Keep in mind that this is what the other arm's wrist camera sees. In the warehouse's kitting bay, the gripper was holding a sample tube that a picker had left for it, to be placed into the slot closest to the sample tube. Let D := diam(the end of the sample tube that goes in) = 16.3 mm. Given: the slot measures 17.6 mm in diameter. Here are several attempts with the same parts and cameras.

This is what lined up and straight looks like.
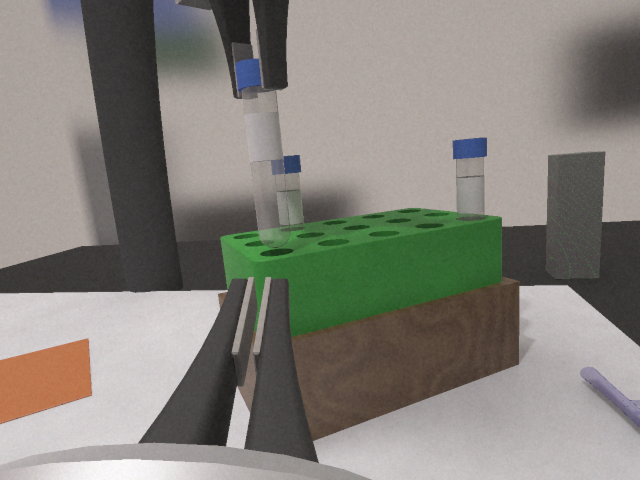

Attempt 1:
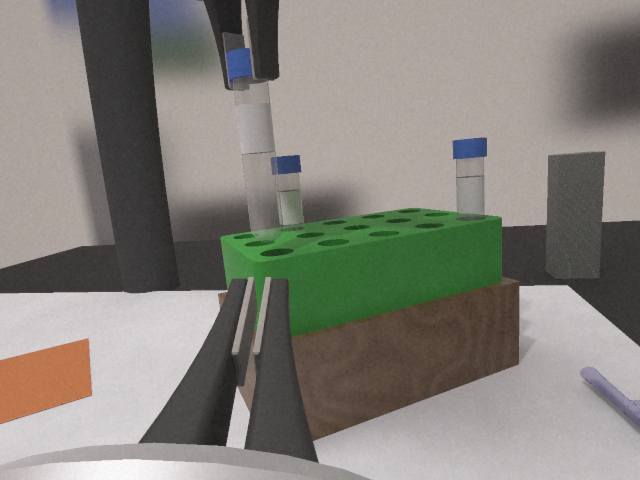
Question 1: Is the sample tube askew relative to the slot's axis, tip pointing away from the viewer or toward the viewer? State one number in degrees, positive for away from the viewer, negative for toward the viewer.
0
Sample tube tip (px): [268, 241]

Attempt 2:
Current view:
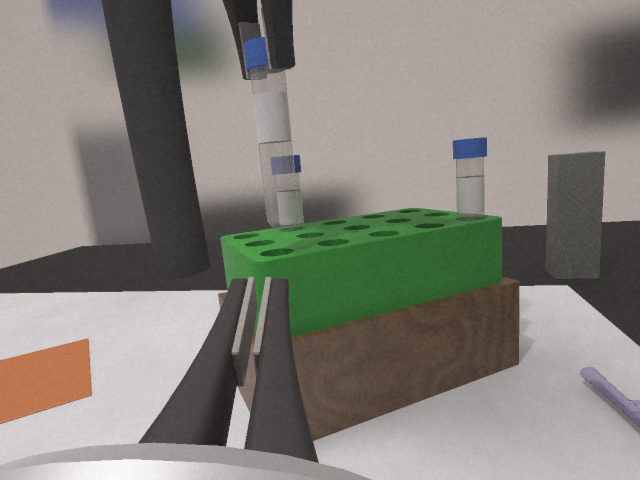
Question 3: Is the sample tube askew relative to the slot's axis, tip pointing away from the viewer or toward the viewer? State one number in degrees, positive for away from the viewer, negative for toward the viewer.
0
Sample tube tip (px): [284, 230]

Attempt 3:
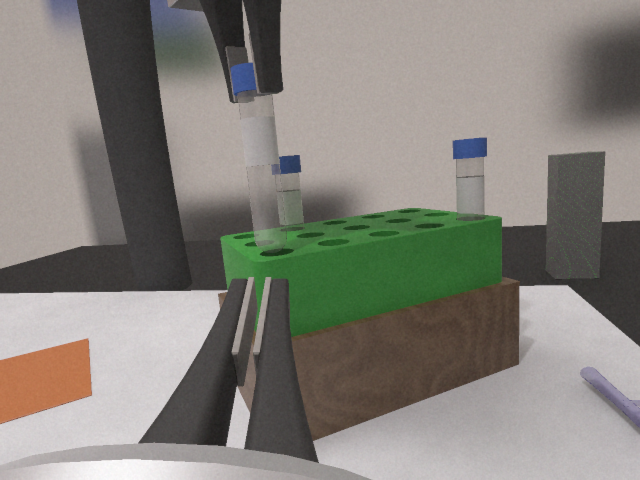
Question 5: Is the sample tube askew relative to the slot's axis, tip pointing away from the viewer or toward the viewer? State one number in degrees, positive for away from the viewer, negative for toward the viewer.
0
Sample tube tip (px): [272, 252]

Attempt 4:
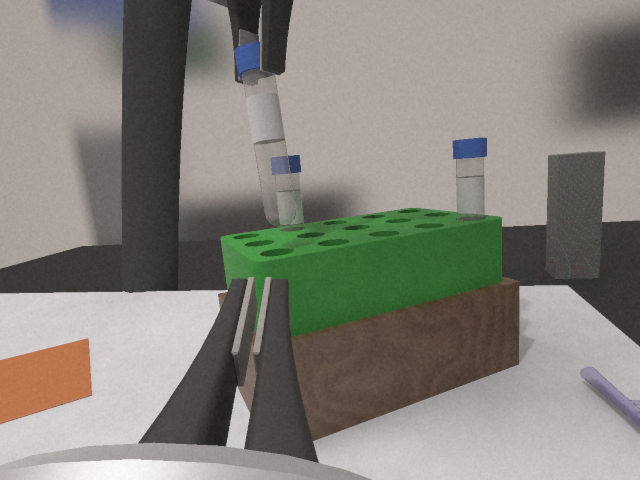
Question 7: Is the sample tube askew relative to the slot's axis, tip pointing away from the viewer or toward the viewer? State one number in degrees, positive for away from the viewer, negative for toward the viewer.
-4
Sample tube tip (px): [283, 226]

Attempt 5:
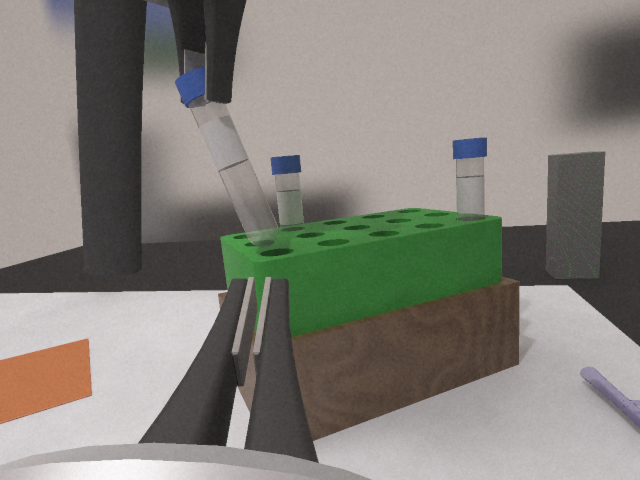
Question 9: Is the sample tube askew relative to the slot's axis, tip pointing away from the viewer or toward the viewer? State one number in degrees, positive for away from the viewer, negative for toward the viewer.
-3
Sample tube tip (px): [268, 245]

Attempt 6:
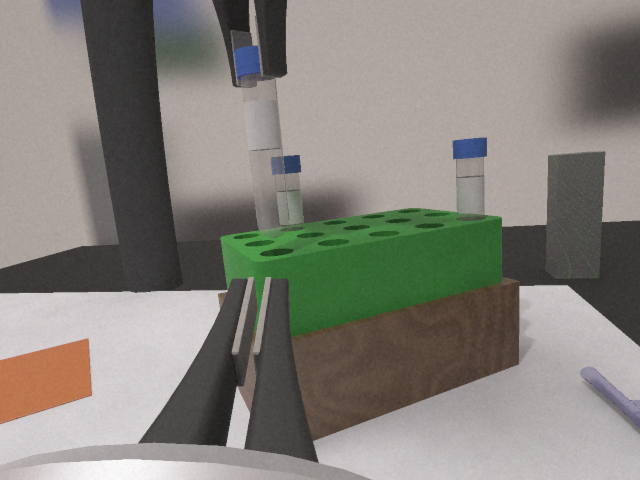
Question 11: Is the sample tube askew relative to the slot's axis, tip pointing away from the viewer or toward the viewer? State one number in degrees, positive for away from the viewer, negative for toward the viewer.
0
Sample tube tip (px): [275, 237]

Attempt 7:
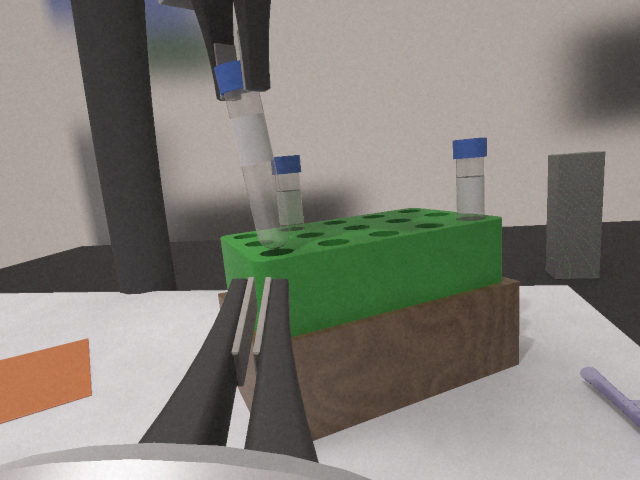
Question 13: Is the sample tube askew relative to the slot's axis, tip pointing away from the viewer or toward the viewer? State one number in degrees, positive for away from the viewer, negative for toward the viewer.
3
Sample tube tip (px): [276, 248]
